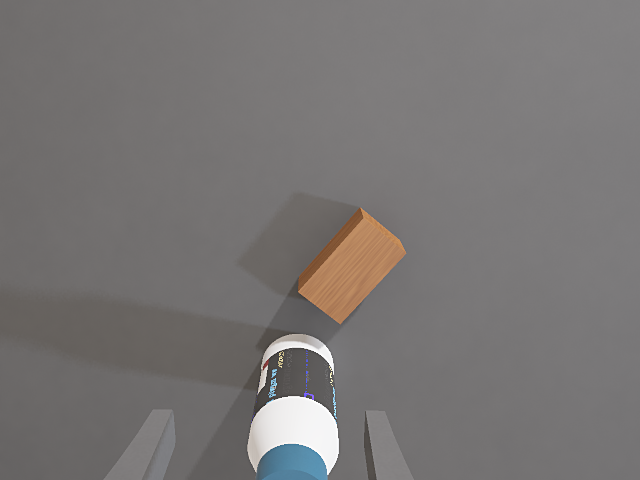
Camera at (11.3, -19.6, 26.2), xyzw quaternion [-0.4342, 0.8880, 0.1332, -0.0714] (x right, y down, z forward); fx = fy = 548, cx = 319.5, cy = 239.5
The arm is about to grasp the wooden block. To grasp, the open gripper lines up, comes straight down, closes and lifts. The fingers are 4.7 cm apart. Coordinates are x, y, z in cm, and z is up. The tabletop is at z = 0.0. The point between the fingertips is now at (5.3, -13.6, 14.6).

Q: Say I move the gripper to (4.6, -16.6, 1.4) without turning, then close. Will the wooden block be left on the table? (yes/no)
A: yes

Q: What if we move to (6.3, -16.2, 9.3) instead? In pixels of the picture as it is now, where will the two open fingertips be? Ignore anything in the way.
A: (254, 262) and (397, 263)

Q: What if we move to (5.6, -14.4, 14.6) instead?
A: (192, 399) and (385, 400)

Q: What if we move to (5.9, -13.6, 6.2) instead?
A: (216, 282) and (337, 283)

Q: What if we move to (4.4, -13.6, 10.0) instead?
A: (227, 359) and (369, 360)

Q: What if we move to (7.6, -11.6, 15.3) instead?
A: (34, 424) and (238, 425)
